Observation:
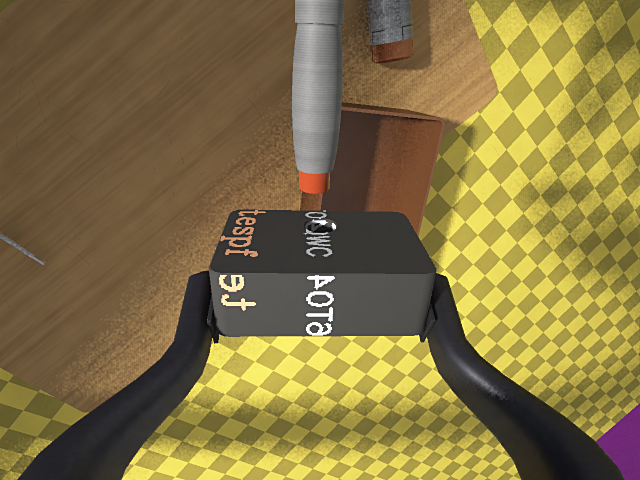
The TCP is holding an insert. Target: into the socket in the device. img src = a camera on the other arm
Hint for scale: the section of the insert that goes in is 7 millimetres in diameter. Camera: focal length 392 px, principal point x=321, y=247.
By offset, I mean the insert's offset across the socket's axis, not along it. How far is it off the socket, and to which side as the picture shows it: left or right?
2 mm to the left
